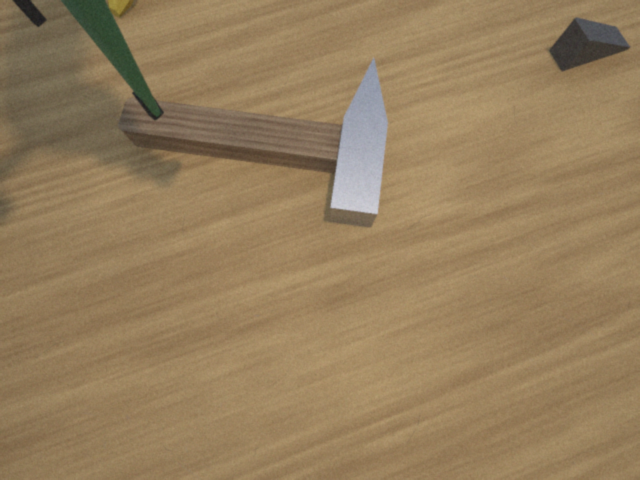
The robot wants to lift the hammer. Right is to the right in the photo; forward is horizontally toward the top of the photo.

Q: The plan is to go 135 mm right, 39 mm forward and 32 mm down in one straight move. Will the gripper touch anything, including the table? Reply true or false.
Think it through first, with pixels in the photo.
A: Path of the gripper's tip: [96, 66] to [321, 52]
Height above the table: 71 mm to 39 mm
Nothing is in the way.
Answer: false
